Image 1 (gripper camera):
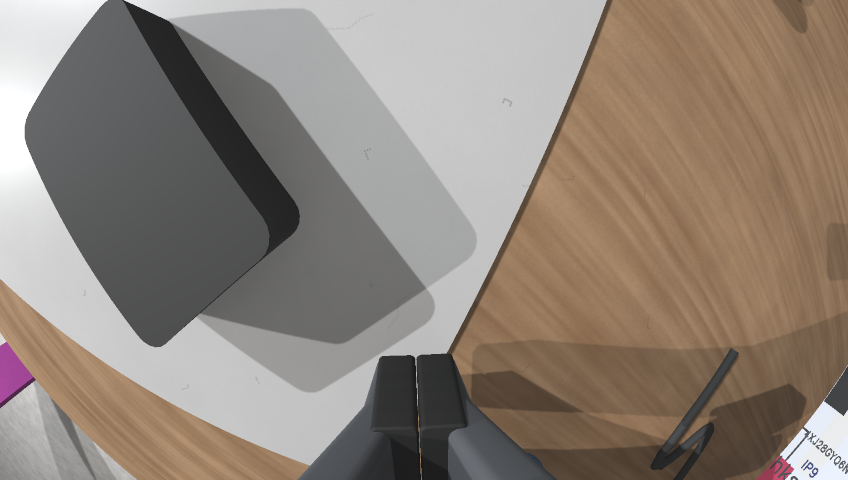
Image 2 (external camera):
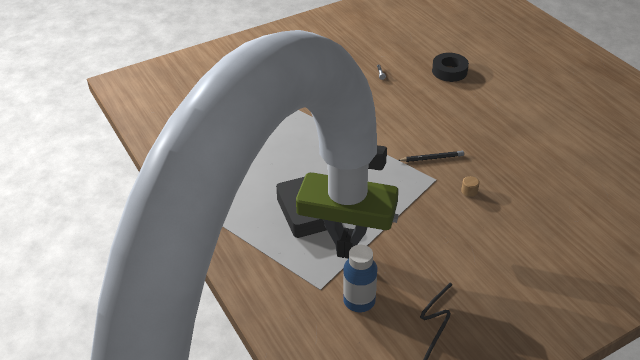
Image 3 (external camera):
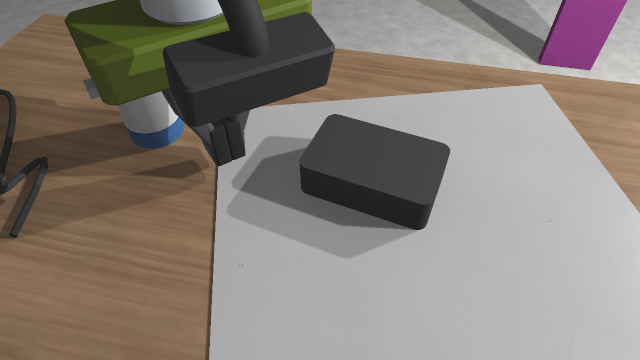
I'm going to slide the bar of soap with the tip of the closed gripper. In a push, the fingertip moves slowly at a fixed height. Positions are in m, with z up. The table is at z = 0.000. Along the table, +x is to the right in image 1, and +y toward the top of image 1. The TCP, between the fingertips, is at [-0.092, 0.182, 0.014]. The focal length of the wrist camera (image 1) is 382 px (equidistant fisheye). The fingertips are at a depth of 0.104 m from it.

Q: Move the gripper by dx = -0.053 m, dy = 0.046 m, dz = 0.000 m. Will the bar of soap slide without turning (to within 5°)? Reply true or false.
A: true

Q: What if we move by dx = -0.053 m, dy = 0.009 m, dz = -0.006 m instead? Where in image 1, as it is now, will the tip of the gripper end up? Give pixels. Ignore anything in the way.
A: [245, 350]
